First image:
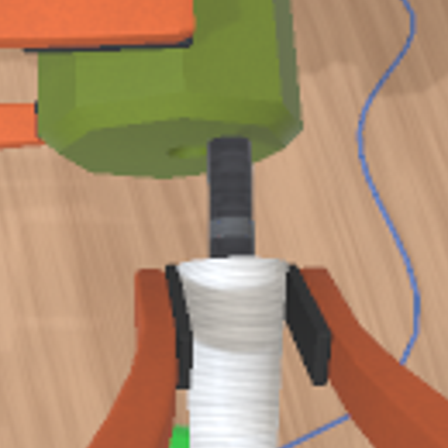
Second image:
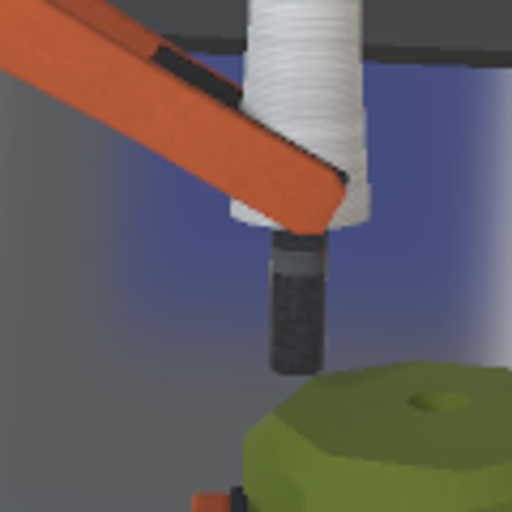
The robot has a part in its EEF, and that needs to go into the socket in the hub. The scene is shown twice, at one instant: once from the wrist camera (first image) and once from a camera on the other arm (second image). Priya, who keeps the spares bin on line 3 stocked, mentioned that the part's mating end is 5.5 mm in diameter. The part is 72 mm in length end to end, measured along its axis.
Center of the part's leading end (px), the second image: (296, 367)
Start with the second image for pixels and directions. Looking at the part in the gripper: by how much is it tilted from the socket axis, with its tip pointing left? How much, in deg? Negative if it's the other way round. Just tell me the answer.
1
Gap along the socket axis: 2.5 mm
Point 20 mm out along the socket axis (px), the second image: (444, 196)
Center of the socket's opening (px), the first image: (188, 152)
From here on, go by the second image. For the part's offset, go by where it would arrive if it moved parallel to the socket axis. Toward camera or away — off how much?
2.4 mm away from the camera.
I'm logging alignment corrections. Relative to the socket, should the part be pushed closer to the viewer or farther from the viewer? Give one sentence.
It should be pushed closer to the viewer.
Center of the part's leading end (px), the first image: (229, 141)
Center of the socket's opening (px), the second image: (438, 401)
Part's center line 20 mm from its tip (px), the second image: (301, 165)
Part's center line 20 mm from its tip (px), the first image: (232, 303)
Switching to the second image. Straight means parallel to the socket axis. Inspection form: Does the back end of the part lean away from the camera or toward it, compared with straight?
The back end leans 2° toward the camera.
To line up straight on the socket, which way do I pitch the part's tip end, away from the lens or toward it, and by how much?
Toward the lens, 2°
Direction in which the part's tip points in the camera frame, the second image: [-0.02, 1.00, 0.06]
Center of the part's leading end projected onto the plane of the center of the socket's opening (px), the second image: (296, 391)
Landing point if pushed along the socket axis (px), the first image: (227, 122)
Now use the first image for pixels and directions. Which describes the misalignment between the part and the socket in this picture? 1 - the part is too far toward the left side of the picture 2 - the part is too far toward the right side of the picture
2
